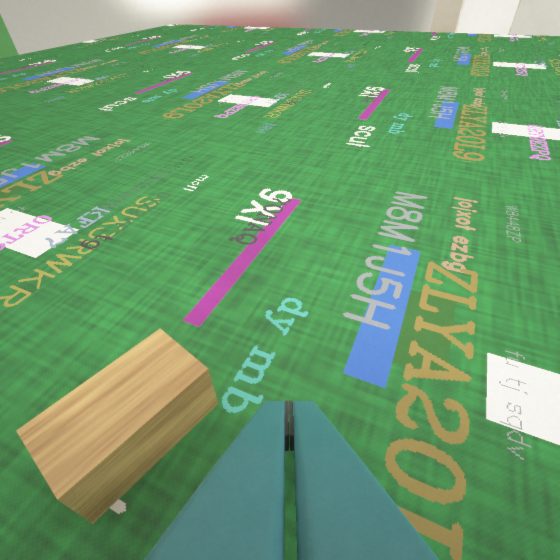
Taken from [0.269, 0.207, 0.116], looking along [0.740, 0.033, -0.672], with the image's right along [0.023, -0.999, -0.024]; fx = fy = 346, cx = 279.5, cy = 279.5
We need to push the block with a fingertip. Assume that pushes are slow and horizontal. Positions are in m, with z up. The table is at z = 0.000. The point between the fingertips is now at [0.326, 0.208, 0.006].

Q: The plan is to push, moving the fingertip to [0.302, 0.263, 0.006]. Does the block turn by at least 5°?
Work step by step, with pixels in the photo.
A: The push goes from [288, 406] to [99, 482].
In the photo, it goes mostly left.
The center of mass is at [130, 415]. Projected to the push's height, it's at [134, 422].
The push's line passes below the center of mass.
Pushing left, below the center of mass, turns it clockwise.
Answer: Yes

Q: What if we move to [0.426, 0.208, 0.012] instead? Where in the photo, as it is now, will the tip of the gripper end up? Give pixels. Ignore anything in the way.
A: [289, 226]
